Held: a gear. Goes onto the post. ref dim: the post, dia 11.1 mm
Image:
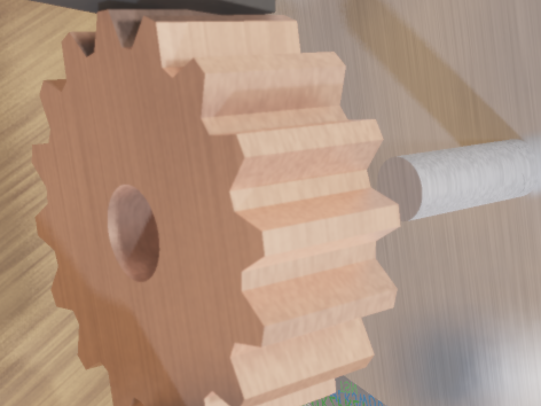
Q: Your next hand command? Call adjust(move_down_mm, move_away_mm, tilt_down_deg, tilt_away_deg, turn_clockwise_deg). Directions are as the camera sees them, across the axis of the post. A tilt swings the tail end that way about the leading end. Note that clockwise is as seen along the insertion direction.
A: adjust(0.6, -0.5, 0, 0, 0)
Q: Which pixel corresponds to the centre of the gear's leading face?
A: (263, 210)
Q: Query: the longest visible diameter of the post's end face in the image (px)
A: 66 px
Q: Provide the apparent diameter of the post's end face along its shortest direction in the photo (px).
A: 45 px
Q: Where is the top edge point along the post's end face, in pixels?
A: (393, 156)
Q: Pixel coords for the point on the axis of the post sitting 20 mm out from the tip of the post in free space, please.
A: (306, 206)
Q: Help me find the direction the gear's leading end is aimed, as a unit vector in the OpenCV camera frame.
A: [0.68, -0.17, 0.72]
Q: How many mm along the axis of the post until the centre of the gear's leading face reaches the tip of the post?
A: 27.7 mm
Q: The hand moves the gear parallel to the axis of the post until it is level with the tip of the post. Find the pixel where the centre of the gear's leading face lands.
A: (396, 186)
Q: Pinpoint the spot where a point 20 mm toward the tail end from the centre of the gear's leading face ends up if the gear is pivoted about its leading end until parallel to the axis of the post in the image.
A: (143, 231)
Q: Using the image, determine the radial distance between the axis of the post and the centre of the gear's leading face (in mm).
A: 0.8 mm
